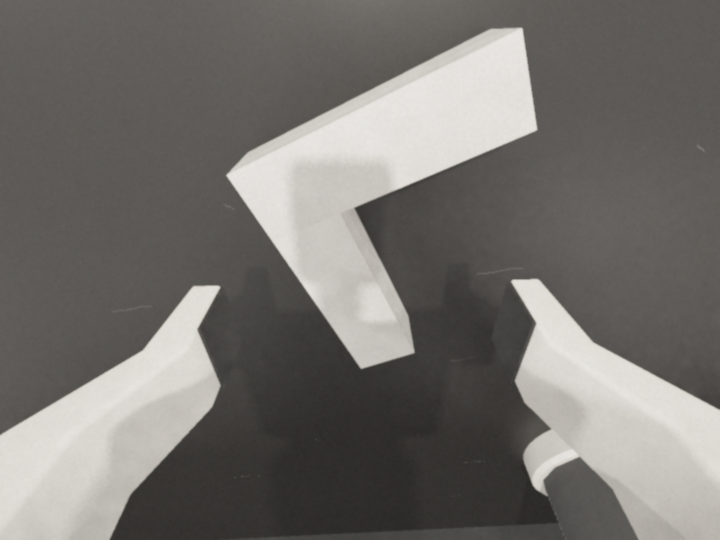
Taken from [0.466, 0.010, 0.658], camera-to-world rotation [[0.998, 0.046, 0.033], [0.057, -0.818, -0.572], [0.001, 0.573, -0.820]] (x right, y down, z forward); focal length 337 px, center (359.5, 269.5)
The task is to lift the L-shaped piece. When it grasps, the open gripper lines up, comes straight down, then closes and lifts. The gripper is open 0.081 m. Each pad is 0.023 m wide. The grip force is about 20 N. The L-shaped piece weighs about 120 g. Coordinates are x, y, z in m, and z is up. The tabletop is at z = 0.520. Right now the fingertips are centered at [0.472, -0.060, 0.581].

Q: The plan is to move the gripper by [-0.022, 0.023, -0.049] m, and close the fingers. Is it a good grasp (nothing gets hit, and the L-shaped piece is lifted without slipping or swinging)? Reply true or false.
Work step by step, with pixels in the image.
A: Open fingertips: [205, 182] and [416, 176]
Their height above the table: 0.012 m
Way in: a finger hits the L-shaped piece at [427, 158].
Answer: false
